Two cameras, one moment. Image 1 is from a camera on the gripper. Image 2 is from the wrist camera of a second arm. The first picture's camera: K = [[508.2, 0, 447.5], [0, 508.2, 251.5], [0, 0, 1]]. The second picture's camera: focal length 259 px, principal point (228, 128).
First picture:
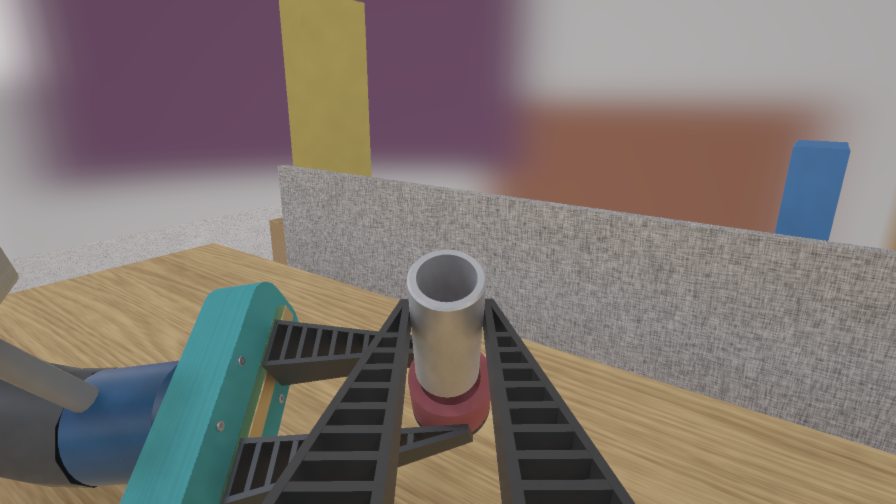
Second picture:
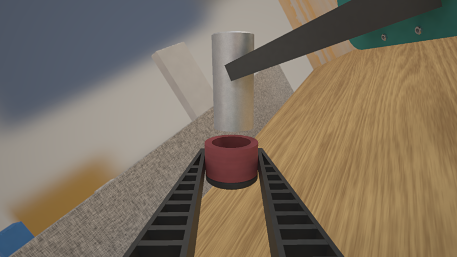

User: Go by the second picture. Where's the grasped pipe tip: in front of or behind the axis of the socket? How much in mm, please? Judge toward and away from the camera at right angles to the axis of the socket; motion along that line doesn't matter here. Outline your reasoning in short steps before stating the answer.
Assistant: The second picture: tip at (233, 127), socket at (231, 141)
The first picture: tip at (447, 367), socket at (449, 376)
Let g be the gap along the axis, d the offset away from the second picture's camera, and s the offset to the right in the second picture
s ≈ 1.9 mm
In the second picture it looks 10.3 mm out along the axis: 0.96 g + 0.29 d = 10.3
In the first picture it looks -1.0 mm across the axis (right is positive): 1.0 d - 0.06 s = -1.0
Solving: g = 11.0 mm, d = -0.9 mm
Final answer: in front, 0.9 mm
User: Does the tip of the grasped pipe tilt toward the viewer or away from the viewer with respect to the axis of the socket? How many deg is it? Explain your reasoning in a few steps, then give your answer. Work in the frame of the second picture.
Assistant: If it were straight, the grasped pipe would be seen about 76° from end-on
It's seen about 78° from end-on
Its tail end leans 78 - 76 = 2° away from the viewer, so its tip points toward the viewer
Final answer: toward, 2 degrees
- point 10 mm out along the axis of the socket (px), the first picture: (449, 365)
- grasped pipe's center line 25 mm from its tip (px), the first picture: (447, 336)
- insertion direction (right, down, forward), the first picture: [0.02, 0.67, 0.74]
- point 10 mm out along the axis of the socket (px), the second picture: (231, 128)
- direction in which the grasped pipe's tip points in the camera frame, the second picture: [0.02, 0.98, 0.22]
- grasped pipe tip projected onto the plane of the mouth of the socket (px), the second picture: (234, 142)
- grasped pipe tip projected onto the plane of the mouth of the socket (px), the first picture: (447, 380)
